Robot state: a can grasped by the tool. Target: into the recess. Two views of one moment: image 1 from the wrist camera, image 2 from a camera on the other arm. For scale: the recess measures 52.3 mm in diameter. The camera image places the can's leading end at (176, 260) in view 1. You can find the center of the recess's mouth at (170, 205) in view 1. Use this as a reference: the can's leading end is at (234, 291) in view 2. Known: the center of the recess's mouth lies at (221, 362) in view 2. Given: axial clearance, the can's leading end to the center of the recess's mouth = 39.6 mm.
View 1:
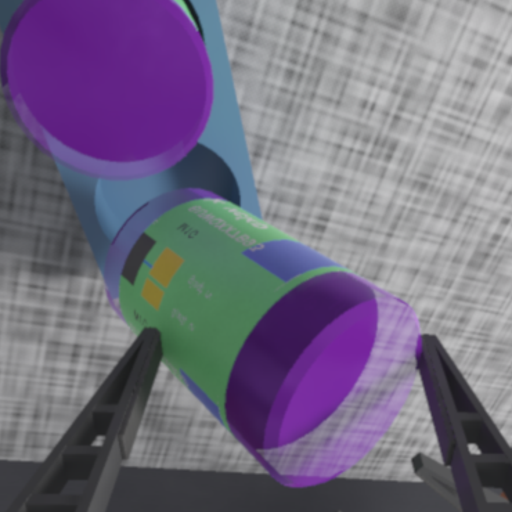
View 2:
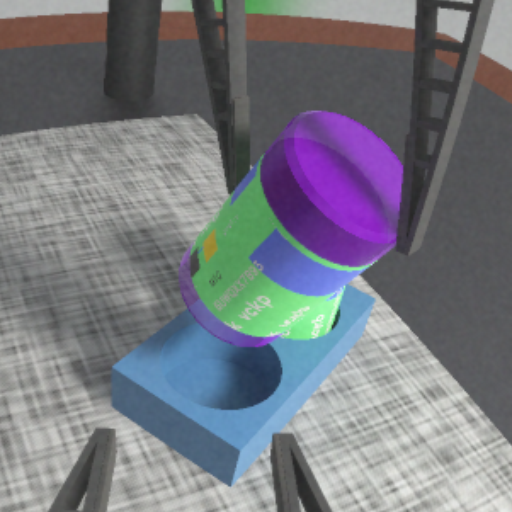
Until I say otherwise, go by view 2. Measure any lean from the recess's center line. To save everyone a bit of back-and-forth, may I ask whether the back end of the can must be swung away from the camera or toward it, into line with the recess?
Away
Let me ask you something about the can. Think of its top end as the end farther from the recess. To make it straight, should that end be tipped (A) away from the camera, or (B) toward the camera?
A
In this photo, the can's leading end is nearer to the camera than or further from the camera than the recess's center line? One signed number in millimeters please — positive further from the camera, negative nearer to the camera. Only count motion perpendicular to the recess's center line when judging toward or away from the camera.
-1
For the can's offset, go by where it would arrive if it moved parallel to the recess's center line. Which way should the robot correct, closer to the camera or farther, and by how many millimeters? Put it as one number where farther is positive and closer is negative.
+1 mm
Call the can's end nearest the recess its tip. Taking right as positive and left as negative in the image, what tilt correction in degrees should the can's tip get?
21.4°
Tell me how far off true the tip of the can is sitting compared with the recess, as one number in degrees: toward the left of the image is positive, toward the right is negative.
21.4°
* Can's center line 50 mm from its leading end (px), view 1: (276, 337)
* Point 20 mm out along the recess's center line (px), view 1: (172, 229)
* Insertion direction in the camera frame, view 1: [-0.23, -0.49, 0.84]
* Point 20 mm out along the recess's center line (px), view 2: (228, 327)
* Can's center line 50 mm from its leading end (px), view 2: (306, 220)
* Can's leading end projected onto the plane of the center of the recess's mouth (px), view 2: (220, 364)
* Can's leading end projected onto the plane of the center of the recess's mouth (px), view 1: (172, 207)
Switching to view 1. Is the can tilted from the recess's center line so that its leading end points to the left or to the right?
Left
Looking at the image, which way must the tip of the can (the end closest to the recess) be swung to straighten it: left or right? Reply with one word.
right
